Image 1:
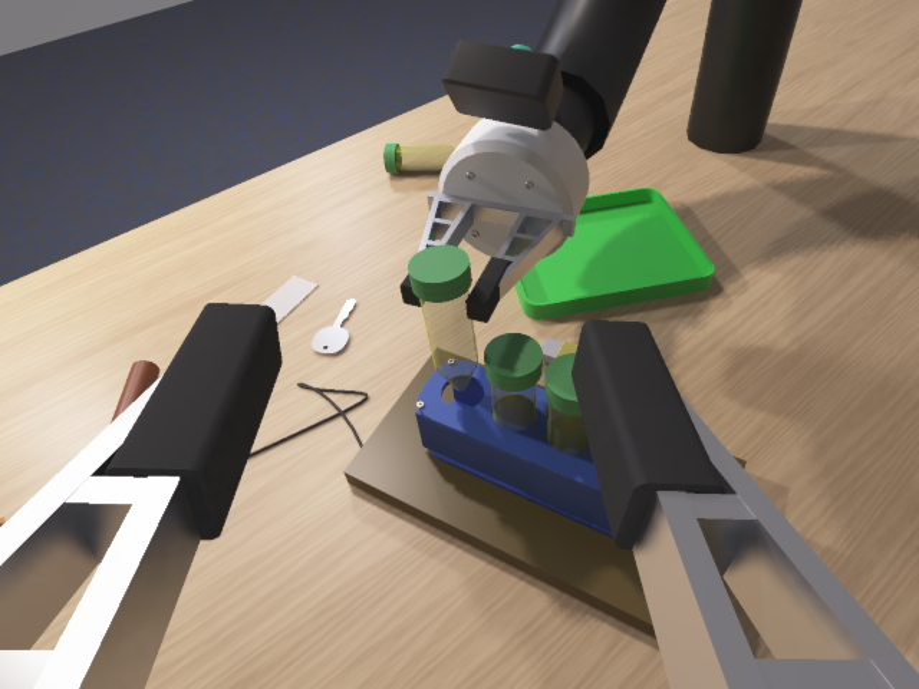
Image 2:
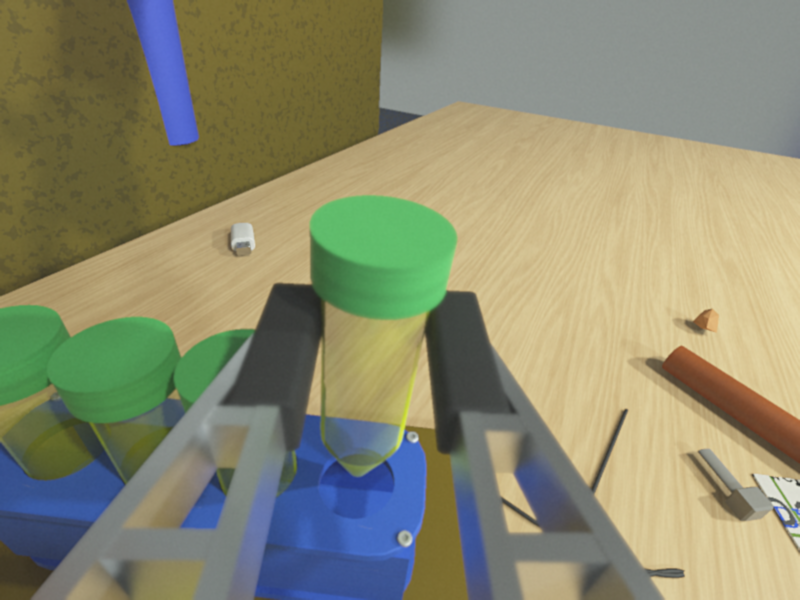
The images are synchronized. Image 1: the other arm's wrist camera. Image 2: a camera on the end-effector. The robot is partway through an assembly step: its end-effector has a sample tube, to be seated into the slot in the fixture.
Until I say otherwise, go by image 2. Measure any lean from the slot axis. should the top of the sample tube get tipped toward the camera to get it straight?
no

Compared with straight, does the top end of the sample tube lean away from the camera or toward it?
toward

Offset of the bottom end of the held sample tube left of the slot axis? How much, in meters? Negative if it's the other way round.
-0.0002

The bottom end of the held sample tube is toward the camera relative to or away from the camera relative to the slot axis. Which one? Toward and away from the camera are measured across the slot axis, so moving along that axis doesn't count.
Away

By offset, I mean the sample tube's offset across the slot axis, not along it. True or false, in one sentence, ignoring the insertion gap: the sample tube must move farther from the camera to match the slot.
False, it must not move farther from the camera.

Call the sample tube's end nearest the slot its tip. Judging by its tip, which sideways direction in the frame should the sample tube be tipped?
Right

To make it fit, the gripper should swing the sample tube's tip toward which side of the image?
Right
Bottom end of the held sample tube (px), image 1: (461, 387)
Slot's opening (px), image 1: (462, 392)
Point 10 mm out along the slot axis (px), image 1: (461, 381)
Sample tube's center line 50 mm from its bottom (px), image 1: (449, 322)
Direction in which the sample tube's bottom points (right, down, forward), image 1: [0.11, 0.72, 0.68]
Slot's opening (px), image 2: (356, 480)
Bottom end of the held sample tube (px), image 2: (357, 467)
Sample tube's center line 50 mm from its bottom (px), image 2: (369, 359)
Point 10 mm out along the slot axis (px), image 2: (357, 463)
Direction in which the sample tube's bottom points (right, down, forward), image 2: [-0.12, 0.78, 0.61]
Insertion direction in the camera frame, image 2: [-0.07, 0.81, 0.59]
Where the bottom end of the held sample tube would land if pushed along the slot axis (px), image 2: (357, 477)
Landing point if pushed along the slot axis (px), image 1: (461, 393)

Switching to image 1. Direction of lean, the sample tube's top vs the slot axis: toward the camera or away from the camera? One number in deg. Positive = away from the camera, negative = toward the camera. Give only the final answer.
+3

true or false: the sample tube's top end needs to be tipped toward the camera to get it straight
true
